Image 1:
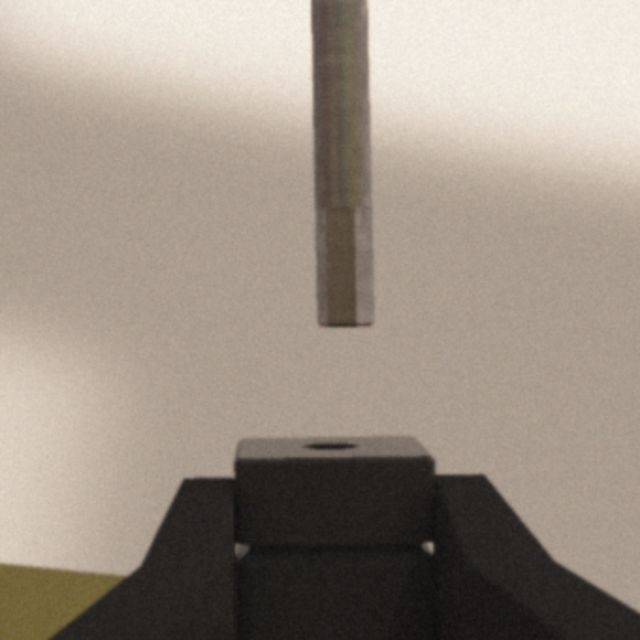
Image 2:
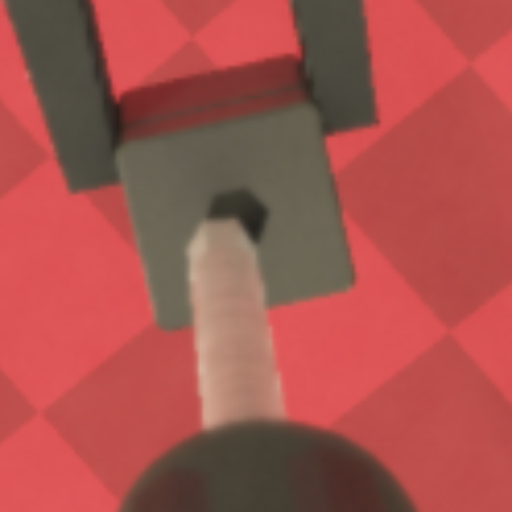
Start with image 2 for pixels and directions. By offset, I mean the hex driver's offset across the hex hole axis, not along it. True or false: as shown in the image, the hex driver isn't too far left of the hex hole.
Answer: False
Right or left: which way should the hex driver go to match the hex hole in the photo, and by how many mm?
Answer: Right, 1.5 mm
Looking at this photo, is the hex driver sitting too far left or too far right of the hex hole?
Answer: It's sitting too far left.
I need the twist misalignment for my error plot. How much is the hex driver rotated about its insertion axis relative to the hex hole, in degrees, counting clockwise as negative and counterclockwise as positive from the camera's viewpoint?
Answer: -11°
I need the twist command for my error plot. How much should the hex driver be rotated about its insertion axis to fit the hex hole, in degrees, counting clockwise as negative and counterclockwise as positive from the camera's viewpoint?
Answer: 11°
